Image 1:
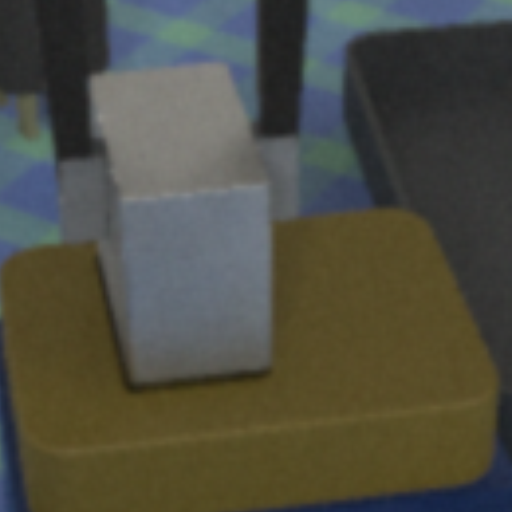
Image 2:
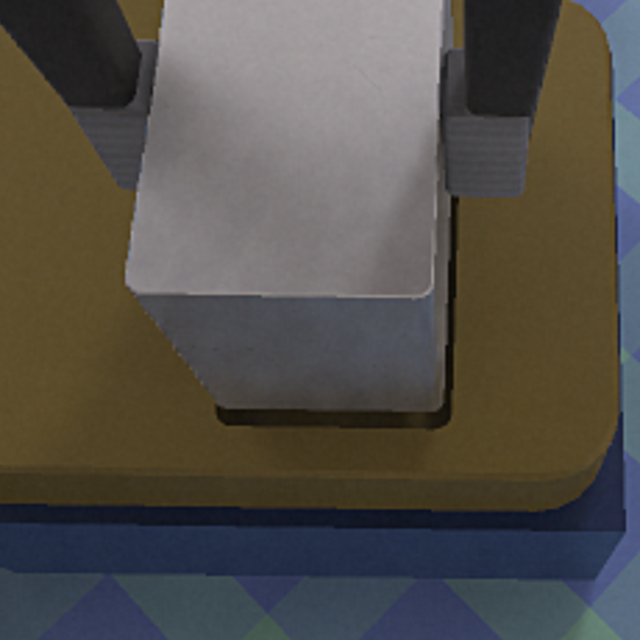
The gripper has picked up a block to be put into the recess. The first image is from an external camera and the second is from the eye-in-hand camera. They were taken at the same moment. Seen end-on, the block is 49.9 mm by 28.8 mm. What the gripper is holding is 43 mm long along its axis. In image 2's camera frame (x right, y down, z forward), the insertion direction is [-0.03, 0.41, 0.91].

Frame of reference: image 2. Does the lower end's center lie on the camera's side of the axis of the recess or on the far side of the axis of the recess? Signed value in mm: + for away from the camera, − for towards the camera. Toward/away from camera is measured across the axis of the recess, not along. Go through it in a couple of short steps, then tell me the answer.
Image 2: lower end at (341, 227), recess at (346, 241)
Image 1: lower end at (182, 306), recess at (179, 312)
Let g be the gap along the axis, d the offset away from image 2's camera, and s the offset to the right in image 2
s ≈ -0.1 mm
In image 2 it looks 2.0 mm out along the axis: 0.4 g + 0.91 d = 2.0
In image 1 it looks 1.3 mm out along the axis: 0.81 g - 0.53 d - 0.24 s = 1.3
Solving: g = 2.3 mm, d = 1.2 mm
Final answer: 1.2
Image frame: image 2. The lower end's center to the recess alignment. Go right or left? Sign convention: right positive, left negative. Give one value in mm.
0.1
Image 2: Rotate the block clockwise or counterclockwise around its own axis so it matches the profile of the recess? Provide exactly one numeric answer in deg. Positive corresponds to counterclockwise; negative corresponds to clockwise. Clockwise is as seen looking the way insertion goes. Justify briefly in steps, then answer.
Across its lower end, its midline runs from (233, 225) to (449, 229)
Matched to the recess, that would run from (233, 225) to (449, 229)
So it's rolled about 0°
Final answer: 0
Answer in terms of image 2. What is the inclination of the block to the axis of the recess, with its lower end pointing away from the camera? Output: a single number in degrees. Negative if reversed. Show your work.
If it were straight, the block would be seen about 25° from end-on
It's seen about 24° from end-on
Its rear end leans 25 - 24 = 1° towards the camera, so its lower end points away from the camera
Final answer: 1
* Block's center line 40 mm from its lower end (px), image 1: (176, 139)
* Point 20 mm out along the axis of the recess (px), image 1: (177, 233)
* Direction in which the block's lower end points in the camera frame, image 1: [0.03, 0.81, 0.58]
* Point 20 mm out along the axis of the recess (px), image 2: (329, 176)
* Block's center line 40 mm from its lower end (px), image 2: (302, 76)
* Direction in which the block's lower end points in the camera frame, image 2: [-0.03, 0.39, 0.92]
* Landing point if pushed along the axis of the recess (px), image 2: (343, 234)
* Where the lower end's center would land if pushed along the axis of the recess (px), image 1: (182, 315)
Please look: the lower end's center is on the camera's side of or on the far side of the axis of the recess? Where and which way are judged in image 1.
Camera's side
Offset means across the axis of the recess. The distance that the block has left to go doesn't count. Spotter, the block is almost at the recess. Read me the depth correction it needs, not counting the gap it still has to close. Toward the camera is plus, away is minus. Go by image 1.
-1.0 mm
